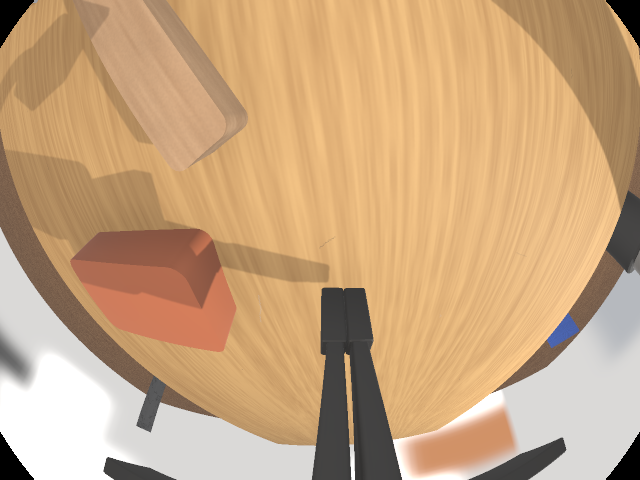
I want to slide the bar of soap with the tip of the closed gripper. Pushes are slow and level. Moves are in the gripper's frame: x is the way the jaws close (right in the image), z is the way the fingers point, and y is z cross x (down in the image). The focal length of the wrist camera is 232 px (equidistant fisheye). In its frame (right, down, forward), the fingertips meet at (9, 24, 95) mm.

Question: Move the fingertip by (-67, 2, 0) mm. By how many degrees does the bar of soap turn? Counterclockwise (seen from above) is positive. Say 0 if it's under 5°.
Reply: 0

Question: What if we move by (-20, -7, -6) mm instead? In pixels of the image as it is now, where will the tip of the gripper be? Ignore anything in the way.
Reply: (291, 294)
